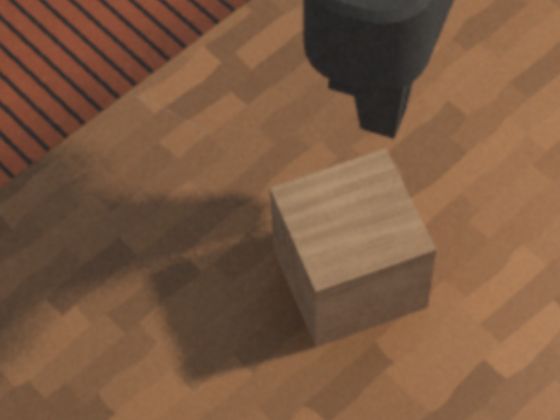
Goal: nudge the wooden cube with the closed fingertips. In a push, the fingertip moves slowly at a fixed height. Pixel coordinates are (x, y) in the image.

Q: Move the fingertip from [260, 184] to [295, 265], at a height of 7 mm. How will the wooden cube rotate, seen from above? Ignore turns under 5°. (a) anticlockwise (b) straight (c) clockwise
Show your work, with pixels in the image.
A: In the image, it goes mostly down.
The center of mass is at [350, 249]. Projected to the push's height, it's at [349, 271].
The push's line passes left of the center of mass.
Pushing down, left of the center of mass, turns it counterclockwise.
Answer: a
